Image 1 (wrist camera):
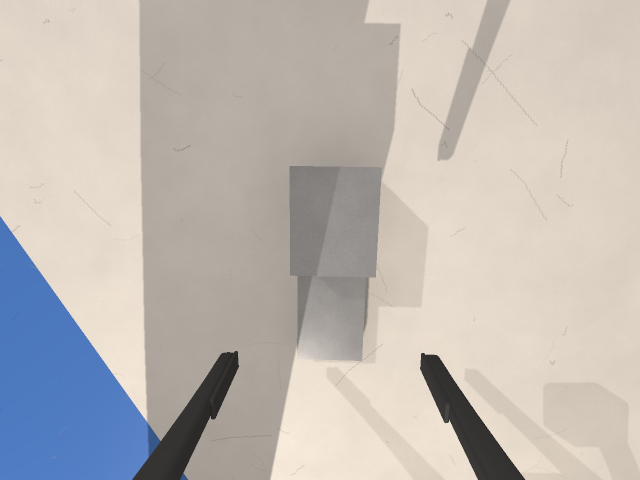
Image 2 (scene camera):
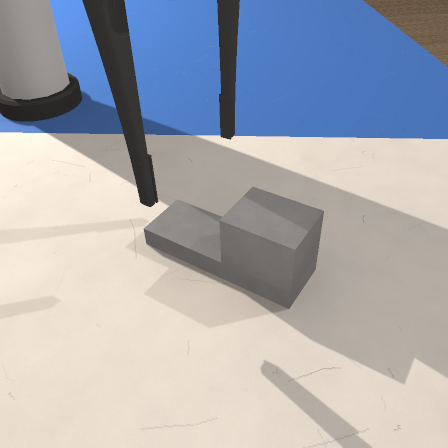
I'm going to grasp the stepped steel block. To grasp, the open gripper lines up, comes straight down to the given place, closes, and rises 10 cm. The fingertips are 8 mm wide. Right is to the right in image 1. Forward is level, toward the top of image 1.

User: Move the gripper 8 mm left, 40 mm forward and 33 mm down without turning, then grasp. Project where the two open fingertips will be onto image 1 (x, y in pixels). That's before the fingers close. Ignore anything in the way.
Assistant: (236, 251) and (392, 252)

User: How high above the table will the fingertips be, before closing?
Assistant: 32 mm

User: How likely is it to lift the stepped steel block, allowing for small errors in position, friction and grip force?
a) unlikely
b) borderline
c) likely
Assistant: c
